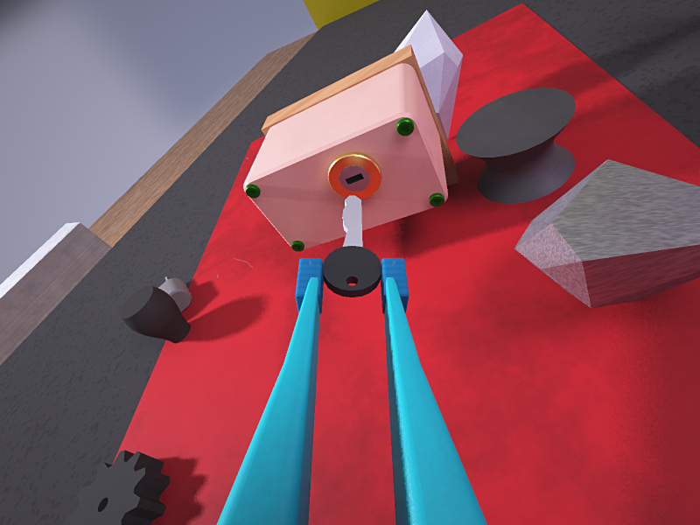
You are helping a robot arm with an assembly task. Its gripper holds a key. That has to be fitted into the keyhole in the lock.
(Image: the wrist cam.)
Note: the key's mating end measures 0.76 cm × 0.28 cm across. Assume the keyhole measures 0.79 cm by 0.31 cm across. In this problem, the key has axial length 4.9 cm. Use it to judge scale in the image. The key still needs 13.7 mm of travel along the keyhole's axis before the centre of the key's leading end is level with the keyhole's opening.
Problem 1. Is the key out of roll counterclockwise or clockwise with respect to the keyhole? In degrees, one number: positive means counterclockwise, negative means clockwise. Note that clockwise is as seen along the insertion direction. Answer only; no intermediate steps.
-27
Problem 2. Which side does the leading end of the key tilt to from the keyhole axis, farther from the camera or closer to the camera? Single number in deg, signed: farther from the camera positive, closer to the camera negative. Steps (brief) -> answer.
If it were straight, the key would be seen about 38° from end-on
It's seen about 39° from end-on
Its rear end leans 39 - 38 = 1° farther from the camera, so its leading end points closer to the camera
So: -1
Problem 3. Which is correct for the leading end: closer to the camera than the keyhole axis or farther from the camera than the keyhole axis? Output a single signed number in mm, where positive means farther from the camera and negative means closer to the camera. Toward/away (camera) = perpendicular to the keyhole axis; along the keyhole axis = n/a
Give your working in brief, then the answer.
Leading end at (352, 198), keyhole at (354, 178)
Gap along the axis ≈ 13.7 mm
Pushed straight in, it lands at (354, 178)
Its miss has a component of 0.1 px closer to the camera
Scale that way ≈ 1.92 px/mm
Offset = 0.1 / 1.92 = 0.1 mm
So: -0.1
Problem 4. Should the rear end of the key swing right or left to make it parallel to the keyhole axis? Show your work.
Leading end at (352, 198)
30 mm back along its center line: (352, 250)
If it were straight, that would be at (345, 249)
The difference has a component of 7.0 px right
At about 2.77 px/mm, that's 7.0 / 2.77 = 2.5 mm
Its rear end leans asin(2.5 / 30) = 5° that way, so its leading end points left
So: Left
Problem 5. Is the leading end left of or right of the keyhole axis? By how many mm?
0.0 mm
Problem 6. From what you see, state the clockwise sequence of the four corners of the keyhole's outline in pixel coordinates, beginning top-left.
(344, 179), (361, 173), (364, 178), (348, 184)
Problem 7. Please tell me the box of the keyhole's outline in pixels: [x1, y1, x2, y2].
[344, 173, 364, 184]
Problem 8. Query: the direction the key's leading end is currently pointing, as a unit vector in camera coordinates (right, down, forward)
[0.00, -0.75, 0.66]
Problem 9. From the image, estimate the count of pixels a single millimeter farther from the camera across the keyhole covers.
1.9
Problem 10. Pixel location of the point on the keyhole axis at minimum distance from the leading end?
(352, 198)
